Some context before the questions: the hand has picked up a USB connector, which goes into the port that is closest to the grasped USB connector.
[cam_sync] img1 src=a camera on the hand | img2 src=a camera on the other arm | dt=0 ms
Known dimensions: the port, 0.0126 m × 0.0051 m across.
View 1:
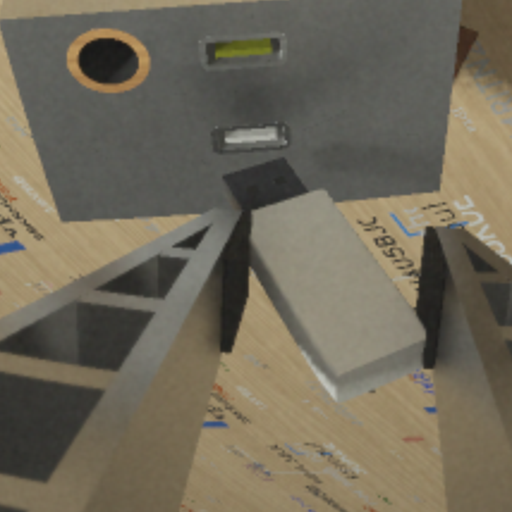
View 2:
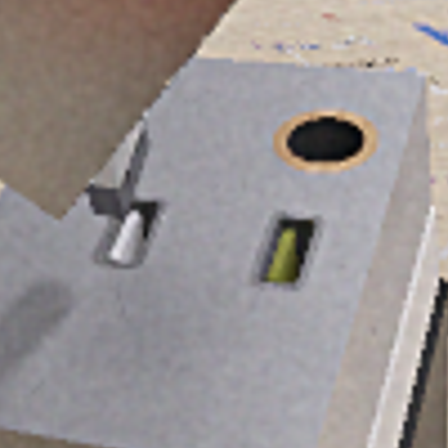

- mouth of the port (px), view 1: [251, 138]
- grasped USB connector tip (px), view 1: [253, 174]
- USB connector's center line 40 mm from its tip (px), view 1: [360, 336]
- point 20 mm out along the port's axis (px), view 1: [258, 222]
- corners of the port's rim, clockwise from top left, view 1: [216, 131], [284, 126], [285, 145], [218, 150]
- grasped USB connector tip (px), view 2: [122, 179]
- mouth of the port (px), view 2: [130, 231]
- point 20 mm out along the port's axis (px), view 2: [110, 114]
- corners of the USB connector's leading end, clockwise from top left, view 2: [119, 138], [151, 144], [125, 221], [92, 214]
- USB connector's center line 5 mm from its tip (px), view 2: [116, 159]
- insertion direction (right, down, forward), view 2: [0.21, 0.81, 0.54]
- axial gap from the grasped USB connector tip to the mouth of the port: 9.1 mm
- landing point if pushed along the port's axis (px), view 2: [131, 231]
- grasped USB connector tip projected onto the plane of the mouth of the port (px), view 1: [250, 138]
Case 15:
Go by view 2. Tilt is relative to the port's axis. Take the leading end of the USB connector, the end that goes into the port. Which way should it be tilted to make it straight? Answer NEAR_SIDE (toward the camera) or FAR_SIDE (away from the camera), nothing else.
NEAR_SIDE
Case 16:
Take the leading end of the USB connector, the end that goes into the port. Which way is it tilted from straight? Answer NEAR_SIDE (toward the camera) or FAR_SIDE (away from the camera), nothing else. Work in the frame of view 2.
FAR_SIDE
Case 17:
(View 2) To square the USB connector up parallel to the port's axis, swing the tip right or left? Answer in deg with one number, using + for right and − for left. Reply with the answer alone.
-4
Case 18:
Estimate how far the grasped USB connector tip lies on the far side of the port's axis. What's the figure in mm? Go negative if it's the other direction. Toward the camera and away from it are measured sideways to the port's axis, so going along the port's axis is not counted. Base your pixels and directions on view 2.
0.0
